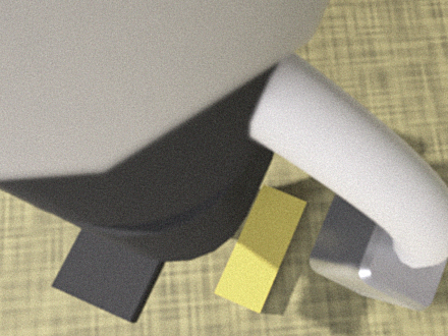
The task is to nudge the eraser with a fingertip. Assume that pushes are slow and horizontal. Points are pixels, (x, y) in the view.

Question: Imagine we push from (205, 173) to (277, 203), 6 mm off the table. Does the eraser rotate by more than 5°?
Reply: Yes.
